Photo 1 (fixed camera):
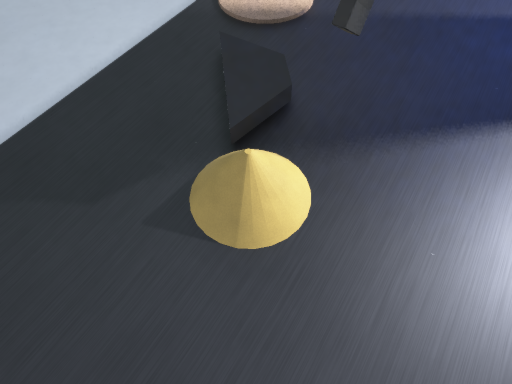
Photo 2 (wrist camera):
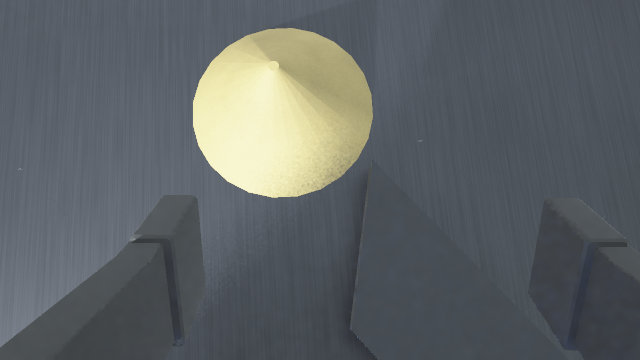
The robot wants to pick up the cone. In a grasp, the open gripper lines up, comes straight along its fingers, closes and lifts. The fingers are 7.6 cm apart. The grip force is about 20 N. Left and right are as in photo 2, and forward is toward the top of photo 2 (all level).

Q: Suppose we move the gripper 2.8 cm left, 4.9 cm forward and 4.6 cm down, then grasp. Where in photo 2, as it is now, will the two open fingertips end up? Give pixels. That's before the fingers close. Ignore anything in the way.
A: (158, 116) and (382, 117)

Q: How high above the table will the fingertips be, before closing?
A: 3.5 cm

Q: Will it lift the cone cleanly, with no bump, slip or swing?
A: No.
